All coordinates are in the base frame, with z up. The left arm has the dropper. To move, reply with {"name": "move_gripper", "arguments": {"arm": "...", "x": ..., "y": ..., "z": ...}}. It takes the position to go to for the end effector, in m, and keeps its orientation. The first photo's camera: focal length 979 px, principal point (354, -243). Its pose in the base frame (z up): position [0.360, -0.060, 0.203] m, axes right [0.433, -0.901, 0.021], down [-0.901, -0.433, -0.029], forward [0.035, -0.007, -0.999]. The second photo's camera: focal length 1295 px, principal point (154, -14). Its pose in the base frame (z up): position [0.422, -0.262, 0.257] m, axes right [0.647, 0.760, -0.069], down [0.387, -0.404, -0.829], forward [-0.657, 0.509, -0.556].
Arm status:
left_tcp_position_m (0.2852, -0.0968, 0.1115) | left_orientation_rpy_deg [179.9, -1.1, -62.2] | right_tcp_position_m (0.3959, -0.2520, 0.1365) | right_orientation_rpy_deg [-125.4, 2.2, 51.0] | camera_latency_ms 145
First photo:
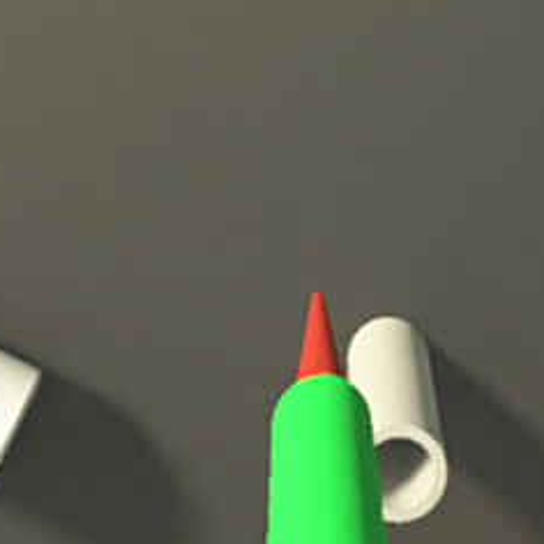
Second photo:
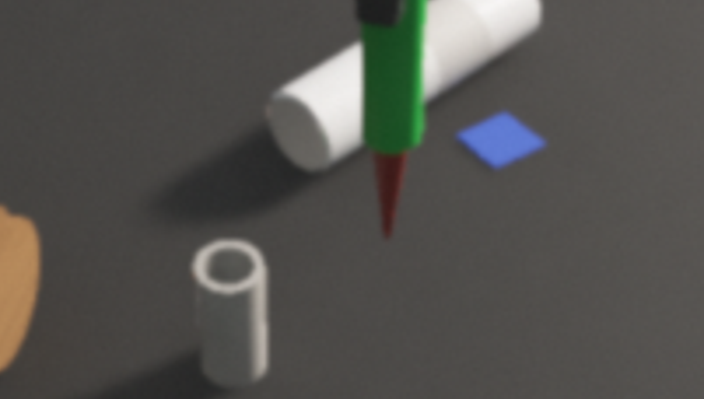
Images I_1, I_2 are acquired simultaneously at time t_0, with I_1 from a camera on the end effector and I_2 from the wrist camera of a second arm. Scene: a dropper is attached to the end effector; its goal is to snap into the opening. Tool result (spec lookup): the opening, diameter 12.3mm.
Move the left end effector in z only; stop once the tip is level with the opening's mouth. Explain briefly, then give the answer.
Now at (0.2852, -0.0968, 0.1115)
Move by (0.0000, 0.0000, -0.0082)
x: 0.2852 + 0.0000 = 0.2852
y: -0.0968 + 0.0000 = -0.0968
z: 0.1115 - 0.0082 = 0.1033
=> {"name": "move_gripper", "arguments": {"arm": "left", "x": 0.2852, "y": -0.0968, "z": 0.1033}}
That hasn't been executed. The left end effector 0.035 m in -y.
{"name": "move_gripper", "arguments": {"arm": "left", "x": 0.2852, "y": -0.1318, "z": 0.1115}}
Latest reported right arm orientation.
[-125.4, 2.2, 51.0]
